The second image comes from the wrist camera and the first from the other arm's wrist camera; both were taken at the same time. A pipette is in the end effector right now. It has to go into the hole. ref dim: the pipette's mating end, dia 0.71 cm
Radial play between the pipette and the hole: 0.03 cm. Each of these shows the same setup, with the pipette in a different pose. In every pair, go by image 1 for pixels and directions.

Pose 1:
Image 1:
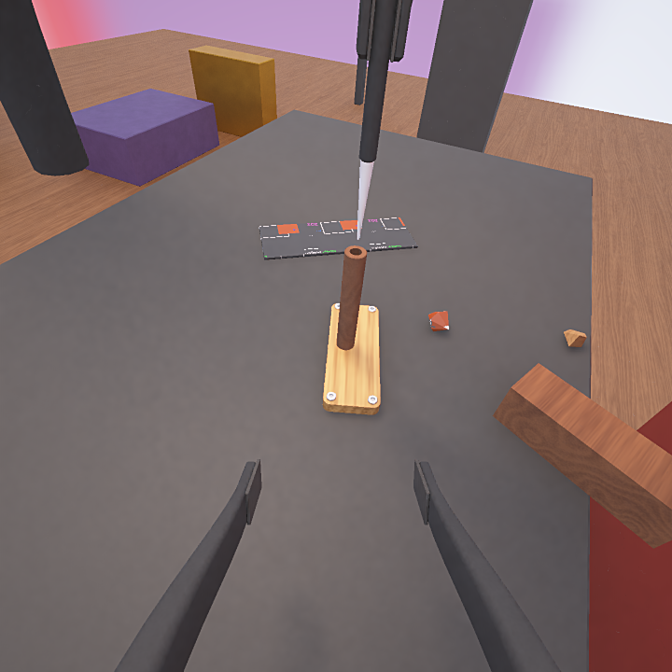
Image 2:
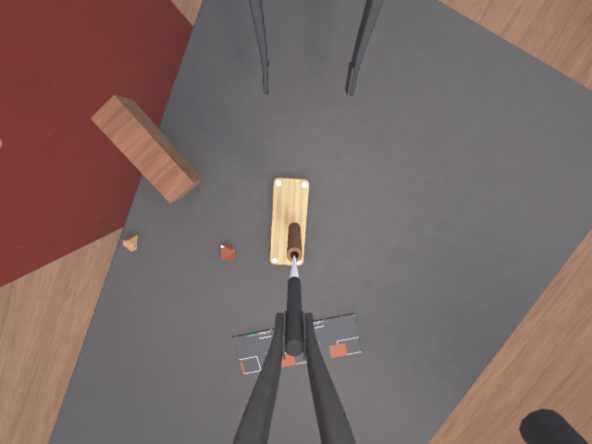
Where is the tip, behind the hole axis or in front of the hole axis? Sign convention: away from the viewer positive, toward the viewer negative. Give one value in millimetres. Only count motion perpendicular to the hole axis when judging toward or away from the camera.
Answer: -3.3
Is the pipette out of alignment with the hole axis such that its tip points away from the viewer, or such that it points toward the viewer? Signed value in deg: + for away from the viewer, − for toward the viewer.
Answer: 0.0

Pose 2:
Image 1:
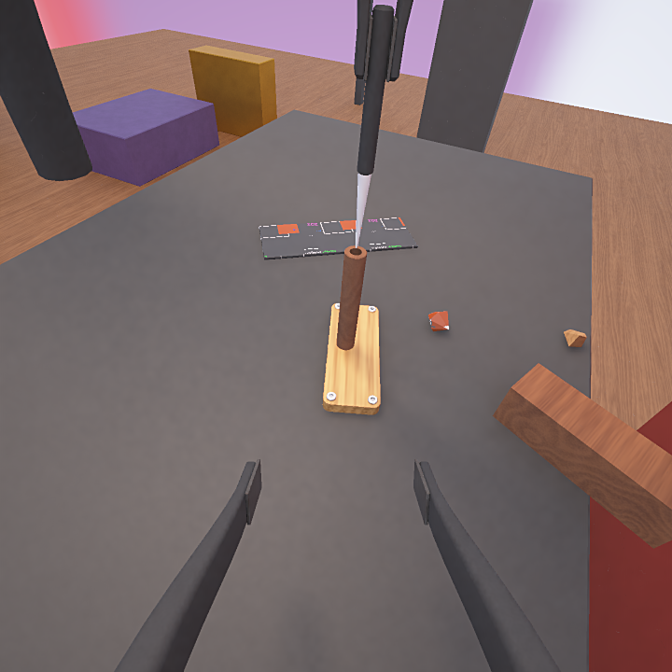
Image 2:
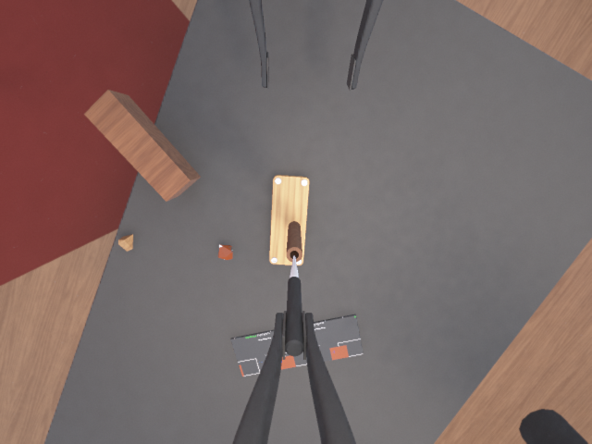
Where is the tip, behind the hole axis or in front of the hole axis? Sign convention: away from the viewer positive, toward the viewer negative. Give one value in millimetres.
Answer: 0.0
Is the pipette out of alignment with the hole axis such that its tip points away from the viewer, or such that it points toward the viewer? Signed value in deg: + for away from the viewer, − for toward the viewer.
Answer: 0.0

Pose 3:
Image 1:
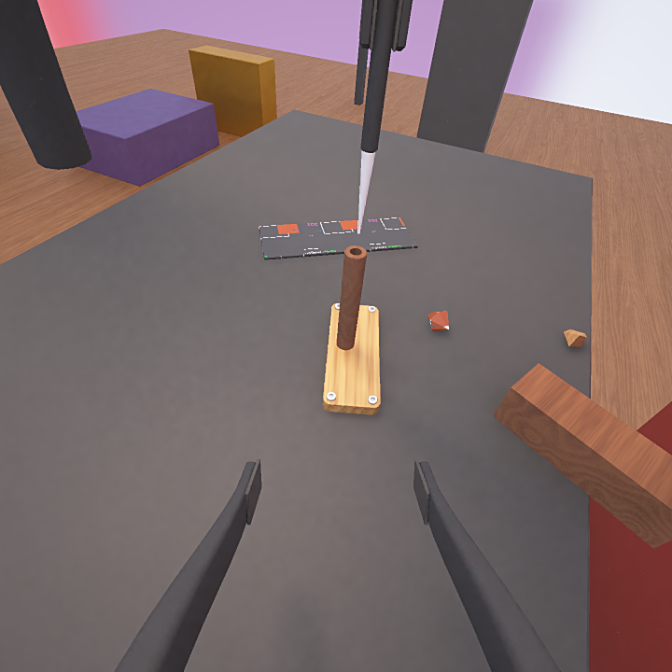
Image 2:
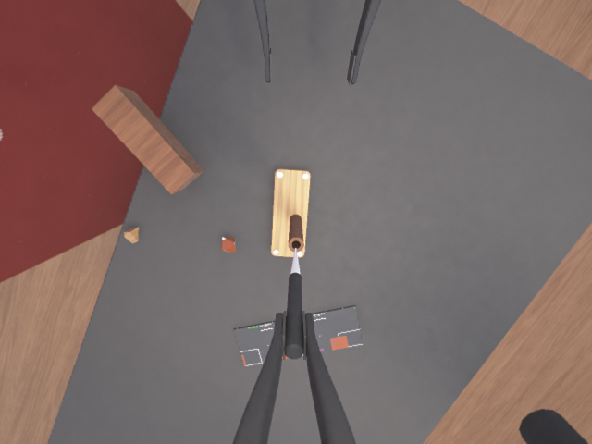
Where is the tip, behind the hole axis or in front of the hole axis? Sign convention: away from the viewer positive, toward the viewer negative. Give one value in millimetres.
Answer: -1.5
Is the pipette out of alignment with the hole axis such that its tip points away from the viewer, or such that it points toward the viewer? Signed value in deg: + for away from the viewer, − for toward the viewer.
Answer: -4.1

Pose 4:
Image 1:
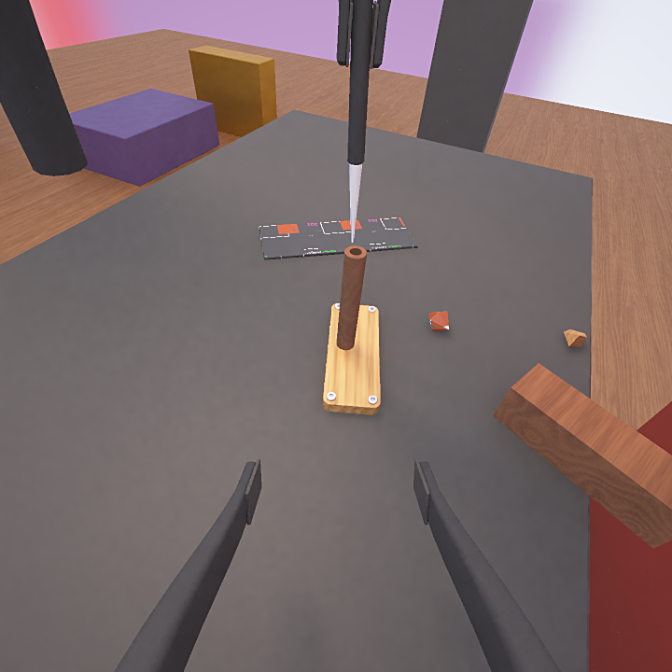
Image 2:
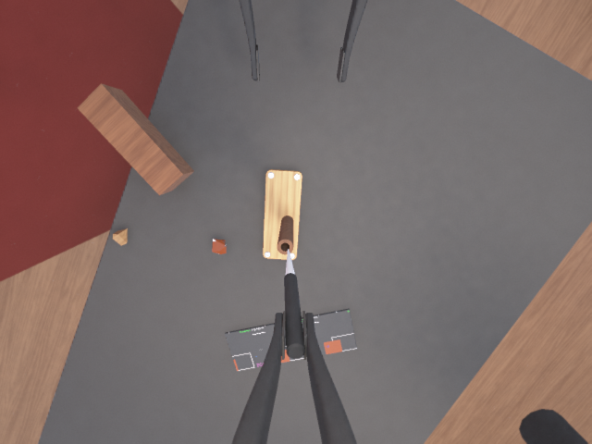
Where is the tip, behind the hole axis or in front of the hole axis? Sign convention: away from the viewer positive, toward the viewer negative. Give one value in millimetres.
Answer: -0.4
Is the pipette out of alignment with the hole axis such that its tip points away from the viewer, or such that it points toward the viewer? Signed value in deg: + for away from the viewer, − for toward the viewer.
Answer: -3.5

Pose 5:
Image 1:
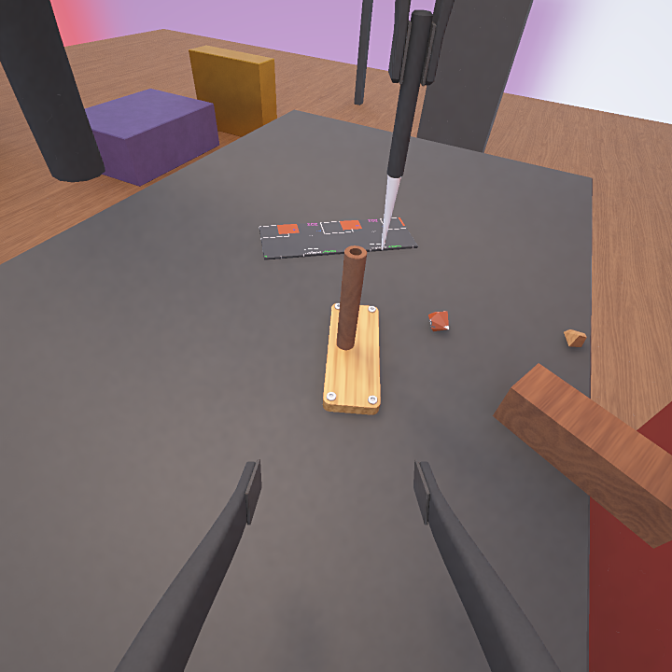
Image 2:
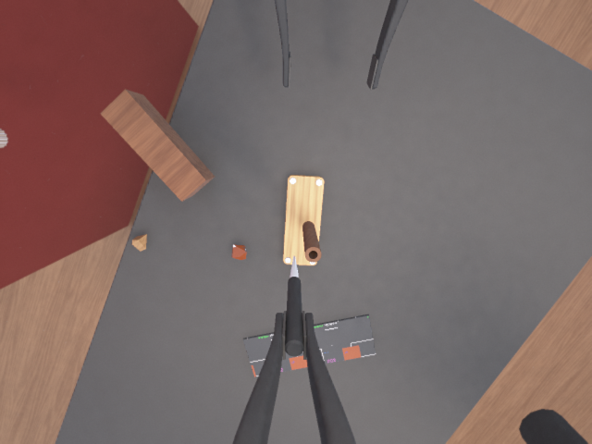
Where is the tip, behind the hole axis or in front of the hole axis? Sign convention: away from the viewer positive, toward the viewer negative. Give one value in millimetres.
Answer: 2.5
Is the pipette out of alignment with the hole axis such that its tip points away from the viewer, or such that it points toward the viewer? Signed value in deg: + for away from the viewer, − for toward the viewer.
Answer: 0.0
